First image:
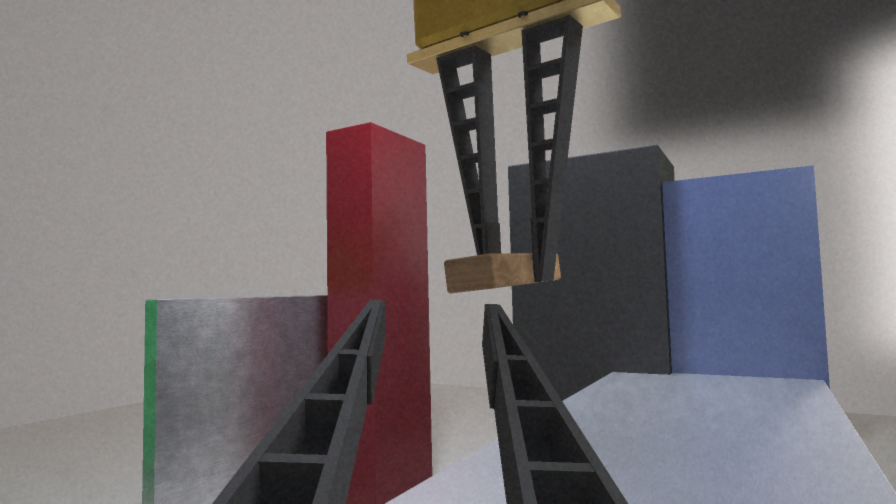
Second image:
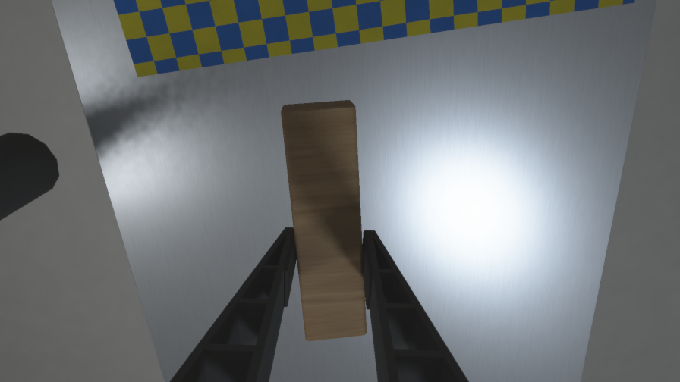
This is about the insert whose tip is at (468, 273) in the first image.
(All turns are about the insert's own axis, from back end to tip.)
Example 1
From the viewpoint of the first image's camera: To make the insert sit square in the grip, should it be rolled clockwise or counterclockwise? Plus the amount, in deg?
4.7° clockwise

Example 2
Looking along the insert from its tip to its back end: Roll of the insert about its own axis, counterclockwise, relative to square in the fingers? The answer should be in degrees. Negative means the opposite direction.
4.7

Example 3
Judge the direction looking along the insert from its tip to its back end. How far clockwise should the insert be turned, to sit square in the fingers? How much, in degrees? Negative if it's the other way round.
4.7

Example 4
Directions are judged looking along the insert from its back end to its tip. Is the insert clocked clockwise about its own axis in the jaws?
yes
